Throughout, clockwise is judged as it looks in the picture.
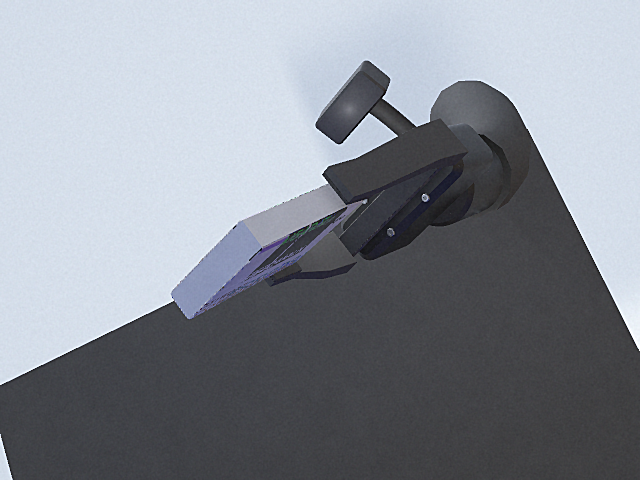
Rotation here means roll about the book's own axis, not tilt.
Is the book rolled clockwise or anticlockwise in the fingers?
Clockwise
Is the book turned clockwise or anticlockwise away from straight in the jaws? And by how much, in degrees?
Clockwise, 4°
